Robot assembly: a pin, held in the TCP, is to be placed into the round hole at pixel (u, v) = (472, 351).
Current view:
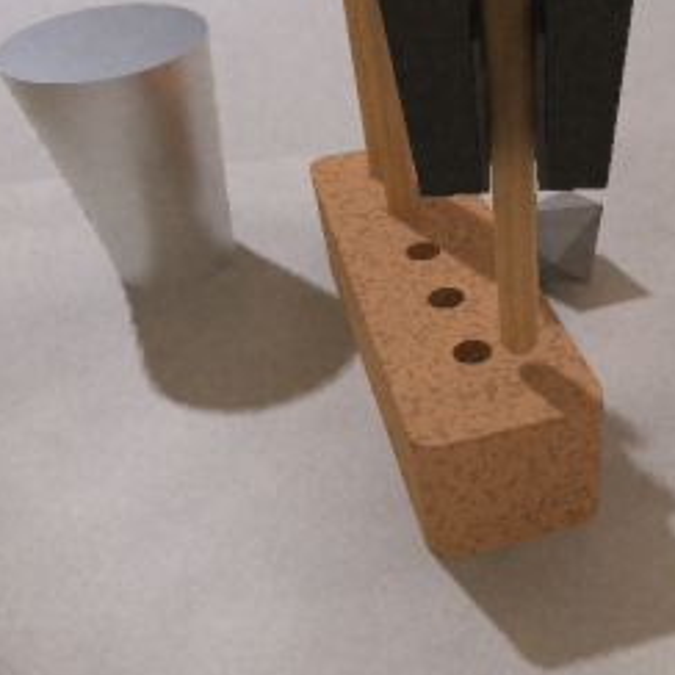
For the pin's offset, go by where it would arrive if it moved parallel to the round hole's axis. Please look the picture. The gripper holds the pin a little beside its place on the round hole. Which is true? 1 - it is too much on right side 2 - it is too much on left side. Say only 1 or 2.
1
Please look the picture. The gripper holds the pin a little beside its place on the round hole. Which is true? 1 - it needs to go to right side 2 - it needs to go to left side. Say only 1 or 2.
2
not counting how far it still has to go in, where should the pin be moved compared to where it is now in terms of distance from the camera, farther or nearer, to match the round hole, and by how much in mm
farther, 2.7 mm
